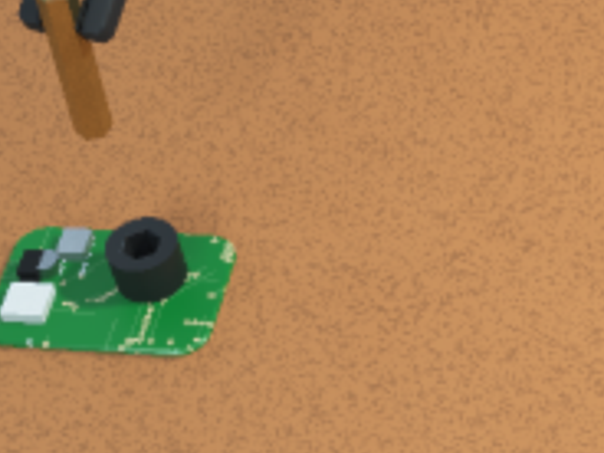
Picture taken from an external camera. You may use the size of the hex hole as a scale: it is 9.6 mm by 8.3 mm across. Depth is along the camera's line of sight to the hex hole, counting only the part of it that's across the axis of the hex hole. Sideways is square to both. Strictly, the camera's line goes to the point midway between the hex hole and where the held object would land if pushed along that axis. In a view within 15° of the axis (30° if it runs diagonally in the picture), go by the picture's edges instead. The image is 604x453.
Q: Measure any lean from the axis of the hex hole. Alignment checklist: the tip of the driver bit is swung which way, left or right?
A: left
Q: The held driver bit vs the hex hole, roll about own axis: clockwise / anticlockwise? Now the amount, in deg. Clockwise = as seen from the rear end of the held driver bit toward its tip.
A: Hard to tell from this view: somewhere between 13.0 degrees clockwise and 16.0 degrees anticlockwise. A closer look or another angle would help.
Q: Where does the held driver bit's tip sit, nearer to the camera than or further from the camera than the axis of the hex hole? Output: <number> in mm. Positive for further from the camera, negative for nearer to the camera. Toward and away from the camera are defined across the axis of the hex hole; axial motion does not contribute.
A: 8.4
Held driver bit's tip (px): (94, 128)
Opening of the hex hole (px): (140, 243)
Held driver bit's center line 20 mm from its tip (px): (76, 66)
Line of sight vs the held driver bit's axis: 46.5 degrees
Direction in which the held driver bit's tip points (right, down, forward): [0.03, 0.65, 0.76]
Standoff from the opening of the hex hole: 32.3 mm
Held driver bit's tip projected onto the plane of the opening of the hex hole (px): (127, 222)
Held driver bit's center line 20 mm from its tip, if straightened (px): (72, 66)
